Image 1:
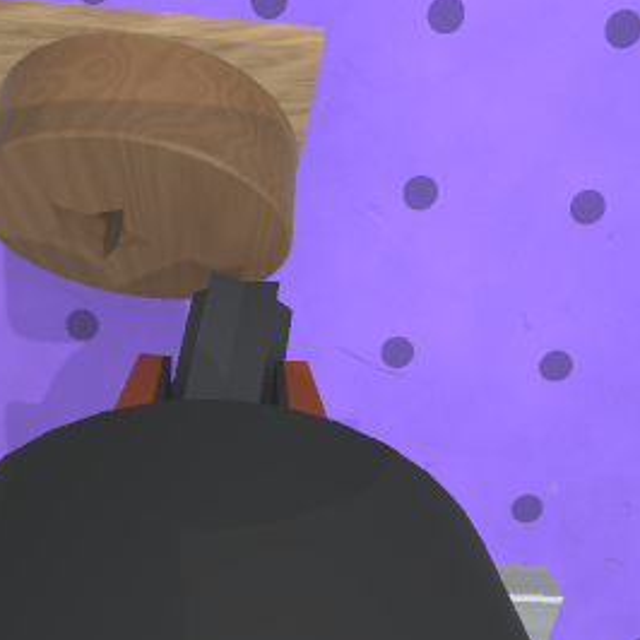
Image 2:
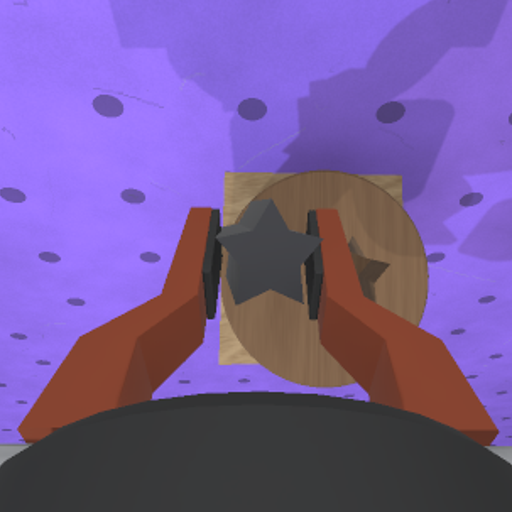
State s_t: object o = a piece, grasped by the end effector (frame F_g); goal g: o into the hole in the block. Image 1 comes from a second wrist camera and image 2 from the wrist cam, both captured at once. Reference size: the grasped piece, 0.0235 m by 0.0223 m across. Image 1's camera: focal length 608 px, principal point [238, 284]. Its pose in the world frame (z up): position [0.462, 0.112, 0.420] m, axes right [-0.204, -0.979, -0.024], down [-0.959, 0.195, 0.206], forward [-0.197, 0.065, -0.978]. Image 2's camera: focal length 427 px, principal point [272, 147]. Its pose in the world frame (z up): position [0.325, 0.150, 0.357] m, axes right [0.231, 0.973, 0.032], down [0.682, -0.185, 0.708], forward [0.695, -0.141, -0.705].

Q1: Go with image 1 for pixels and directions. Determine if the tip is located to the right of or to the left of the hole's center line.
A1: right

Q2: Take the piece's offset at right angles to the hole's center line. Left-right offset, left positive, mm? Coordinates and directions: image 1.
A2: -34.4 mm

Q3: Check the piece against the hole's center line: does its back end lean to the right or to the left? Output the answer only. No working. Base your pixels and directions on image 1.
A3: left

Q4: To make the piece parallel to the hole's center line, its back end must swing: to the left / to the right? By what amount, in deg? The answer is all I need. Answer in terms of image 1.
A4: right, 5.1 degrees

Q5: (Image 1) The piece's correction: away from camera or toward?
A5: Toward the camera.

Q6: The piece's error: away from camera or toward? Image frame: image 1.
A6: Away from the camera.

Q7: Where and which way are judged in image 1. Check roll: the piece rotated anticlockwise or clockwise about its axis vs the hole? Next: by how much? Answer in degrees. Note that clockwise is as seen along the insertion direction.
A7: 0.0 degrees

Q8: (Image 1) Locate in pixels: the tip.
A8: [243, 294]

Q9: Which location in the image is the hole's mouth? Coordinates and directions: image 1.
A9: [94, 231]

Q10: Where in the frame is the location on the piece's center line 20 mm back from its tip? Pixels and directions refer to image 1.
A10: [227, 379]

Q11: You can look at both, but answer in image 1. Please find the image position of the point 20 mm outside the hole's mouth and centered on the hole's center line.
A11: [75, 318]

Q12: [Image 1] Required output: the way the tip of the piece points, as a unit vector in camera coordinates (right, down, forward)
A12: [0.18, -0.89, 0.42]

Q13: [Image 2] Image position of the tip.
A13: [250, 242]

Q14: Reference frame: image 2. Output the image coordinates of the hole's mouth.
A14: [353, 276]

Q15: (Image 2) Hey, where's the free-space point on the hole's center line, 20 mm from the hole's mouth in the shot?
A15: [372, 288]

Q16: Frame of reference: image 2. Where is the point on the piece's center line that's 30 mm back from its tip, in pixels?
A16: [265, 252]

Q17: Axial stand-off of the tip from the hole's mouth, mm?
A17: 6.4 mm

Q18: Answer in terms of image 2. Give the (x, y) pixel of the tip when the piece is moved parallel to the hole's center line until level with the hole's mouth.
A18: [250, 240]

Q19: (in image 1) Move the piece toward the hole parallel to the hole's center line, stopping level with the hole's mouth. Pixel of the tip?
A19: [246, 269]
